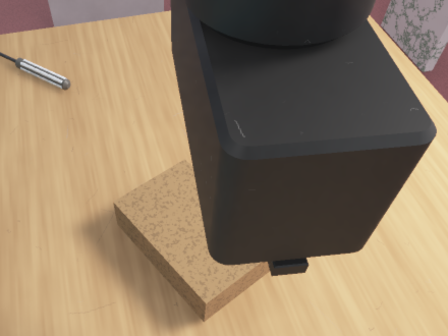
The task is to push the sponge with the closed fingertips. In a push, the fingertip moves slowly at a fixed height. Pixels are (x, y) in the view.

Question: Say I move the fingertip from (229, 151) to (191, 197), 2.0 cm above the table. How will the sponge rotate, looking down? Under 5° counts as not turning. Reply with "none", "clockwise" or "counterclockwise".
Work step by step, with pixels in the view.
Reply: In the view, it goes mostly down.
The center of mass is at (193, 234).
The push's line passes left of the center of mass.
Pushing down, left of the center of mass, turns it counterclockwise.
Answer: counterclockwise
